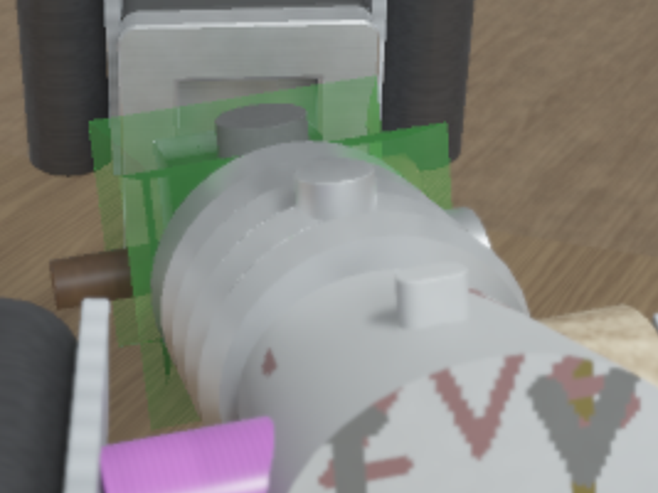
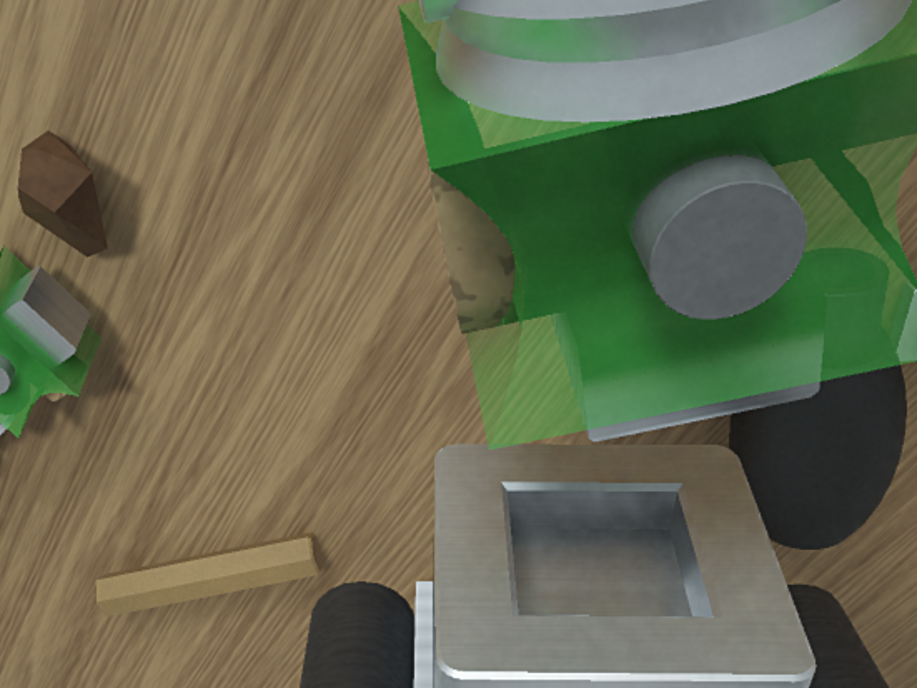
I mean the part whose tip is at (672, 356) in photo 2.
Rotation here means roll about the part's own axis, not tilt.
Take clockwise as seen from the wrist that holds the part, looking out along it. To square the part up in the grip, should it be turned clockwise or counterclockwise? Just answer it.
Clockwise
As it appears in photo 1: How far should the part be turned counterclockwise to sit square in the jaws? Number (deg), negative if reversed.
-8
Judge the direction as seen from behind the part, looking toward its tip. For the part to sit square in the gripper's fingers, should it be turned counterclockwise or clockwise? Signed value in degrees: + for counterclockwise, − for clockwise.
-8
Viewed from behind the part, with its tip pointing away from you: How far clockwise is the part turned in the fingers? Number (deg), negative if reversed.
-8
